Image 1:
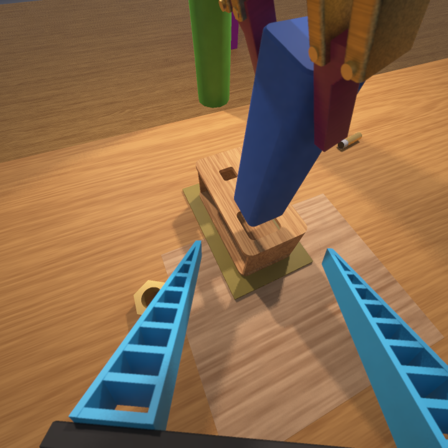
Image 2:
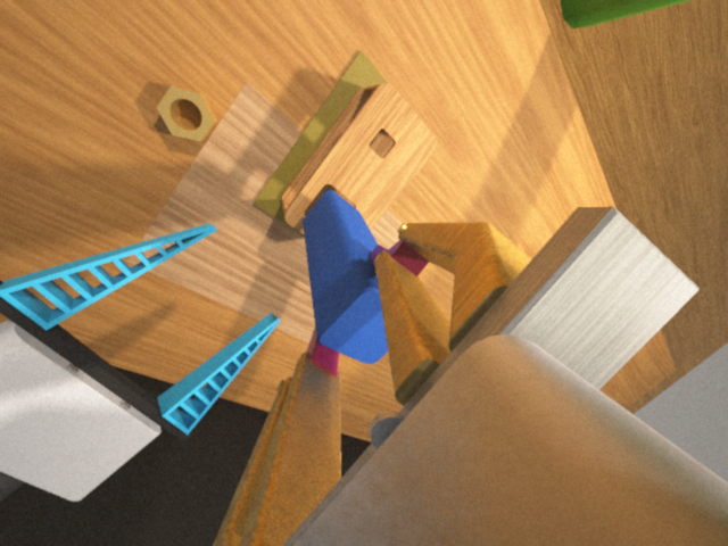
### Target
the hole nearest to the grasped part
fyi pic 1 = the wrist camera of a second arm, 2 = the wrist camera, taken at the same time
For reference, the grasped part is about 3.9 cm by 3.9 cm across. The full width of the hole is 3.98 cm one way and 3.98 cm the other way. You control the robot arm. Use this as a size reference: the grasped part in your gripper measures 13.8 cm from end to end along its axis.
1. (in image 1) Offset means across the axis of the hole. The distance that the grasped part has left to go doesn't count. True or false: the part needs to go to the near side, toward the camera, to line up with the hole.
False
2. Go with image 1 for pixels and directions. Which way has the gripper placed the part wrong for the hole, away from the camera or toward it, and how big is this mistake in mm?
Toward the camera, 4.5 mm.
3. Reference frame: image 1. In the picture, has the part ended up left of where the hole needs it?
Yes
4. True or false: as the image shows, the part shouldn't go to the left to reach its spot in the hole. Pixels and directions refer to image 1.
True
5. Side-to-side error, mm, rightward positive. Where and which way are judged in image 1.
-4.4 mm
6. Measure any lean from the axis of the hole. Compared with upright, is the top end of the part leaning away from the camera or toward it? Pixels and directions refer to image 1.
toward
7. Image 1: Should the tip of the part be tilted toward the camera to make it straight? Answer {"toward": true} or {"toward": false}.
{"toward": true}
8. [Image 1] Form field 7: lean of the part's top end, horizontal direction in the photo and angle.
Right, 4°
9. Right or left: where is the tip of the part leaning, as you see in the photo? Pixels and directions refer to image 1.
left
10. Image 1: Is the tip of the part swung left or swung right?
It's swung left.
